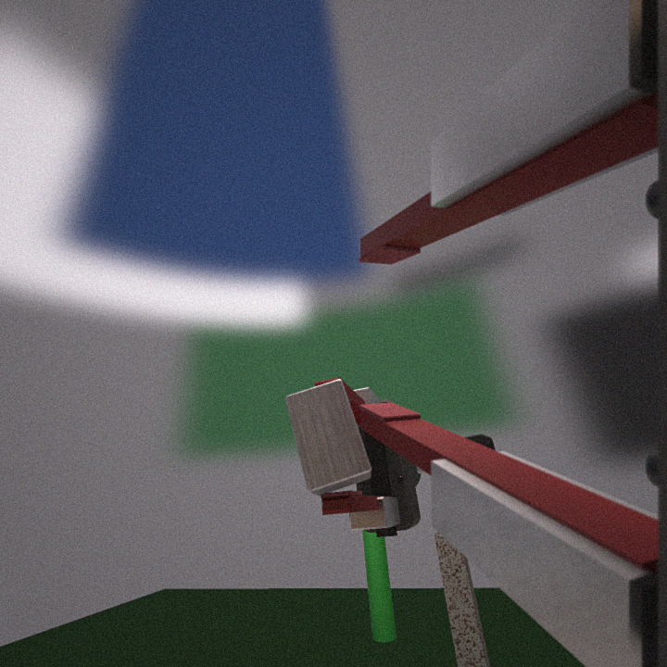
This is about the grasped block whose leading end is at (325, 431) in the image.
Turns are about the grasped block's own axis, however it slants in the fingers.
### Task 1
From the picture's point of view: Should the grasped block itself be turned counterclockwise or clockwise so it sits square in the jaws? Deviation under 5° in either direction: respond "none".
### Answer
clockwise

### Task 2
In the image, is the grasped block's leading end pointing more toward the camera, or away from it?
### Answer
toward

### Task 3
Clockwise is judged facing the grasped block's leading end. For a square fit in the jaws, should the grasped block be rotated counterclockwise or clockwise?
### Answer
clockwise

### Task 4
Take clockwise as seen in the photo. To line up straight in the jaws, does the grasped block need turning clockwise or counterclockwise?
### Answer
clockwise

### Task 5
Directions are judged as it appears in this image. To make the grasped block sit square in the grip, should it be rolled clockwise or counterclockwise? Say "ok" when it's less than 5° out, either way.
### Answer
clockwise
